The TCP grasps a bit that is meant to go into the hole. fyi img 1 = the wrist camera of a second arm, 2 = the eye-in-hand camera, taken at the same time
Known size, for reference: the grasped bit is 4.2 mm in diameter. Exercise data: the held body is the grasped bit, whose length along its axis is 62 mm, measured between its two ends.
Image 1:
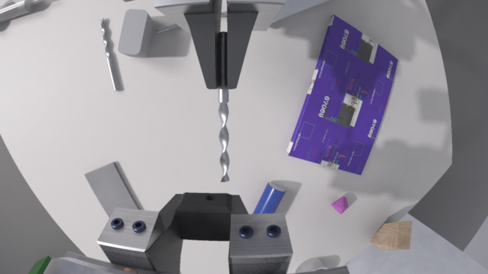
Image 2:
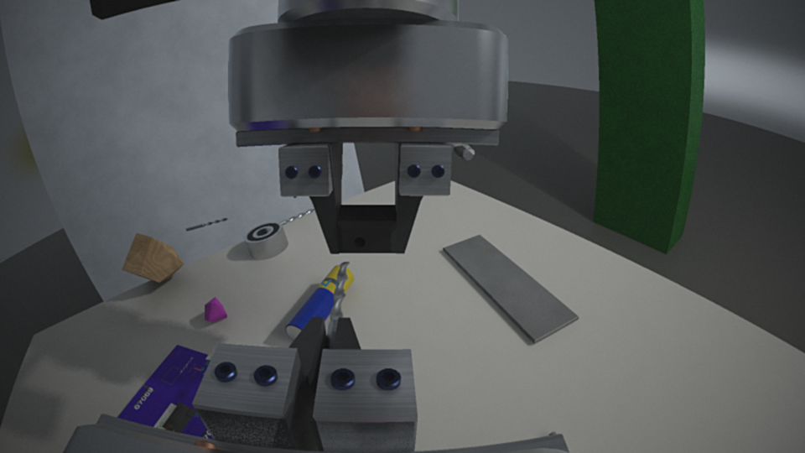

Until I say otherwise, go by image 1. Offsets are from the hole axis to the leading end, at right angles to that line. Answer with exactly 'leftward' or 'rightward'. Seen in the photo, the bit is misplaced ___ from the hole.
rightward

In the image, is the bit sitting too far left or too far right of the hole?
Right

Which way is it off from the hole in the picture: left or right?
Right

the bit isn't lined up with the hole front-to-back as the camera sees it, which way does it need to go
forward, toward the camera
